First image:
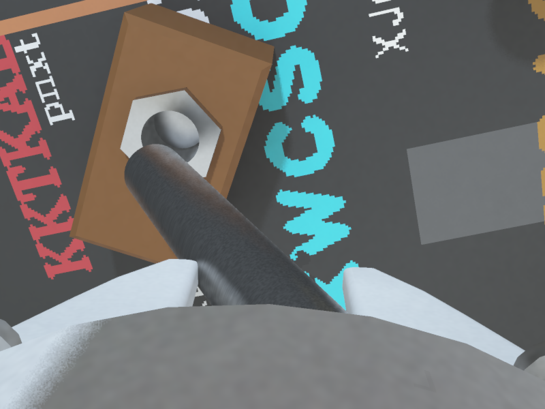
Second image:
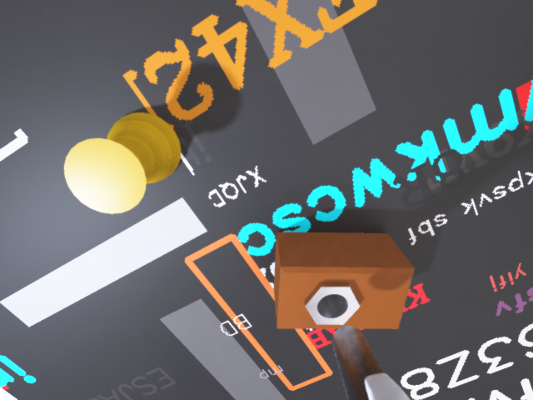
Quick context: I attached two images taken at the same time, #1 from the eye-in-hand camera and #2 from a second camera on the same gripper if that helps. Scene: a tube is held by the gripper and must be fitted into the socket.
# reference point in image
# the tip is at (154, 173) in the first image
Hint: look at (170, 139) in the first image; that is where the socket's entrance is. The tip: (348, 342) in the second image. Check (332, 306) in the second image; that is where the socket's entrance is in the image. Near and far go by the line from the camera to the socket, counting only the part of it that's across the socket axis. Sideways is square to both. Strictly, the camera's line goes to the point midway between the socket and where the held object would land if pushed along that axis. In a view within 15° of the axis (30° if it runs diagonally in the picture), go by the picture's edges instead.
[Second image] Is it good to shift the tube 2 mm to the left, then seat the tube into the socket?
Not yet. Tilt the tube's rear end 26° further from the camera, pivoting on its tip. Then make that move, and slide it straight in.
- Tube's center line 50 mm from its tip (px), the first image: (246, 278)
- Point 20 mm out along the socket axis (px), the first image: (154, 165)
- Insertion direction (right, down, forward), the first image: [0.02, -0.37, 0.93]
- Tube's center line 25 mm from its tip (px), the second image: (362, 375)
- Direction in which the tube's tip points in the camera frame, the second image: [0.09, 0.04, 1.00]
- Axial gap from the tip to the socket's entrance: 20 mm
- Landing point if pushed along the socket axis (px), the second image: (336, 305)
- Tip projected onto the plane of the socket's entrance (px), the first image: (170, 146)
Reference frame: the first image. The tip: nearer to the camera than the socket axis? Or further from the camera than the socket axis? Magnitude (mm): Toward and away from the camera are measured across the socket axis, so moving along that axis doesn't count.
Further, 1 mm
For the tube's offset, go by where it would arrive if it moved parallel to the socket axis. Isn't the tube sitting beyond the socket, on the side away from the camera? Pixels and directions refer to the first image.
Yes
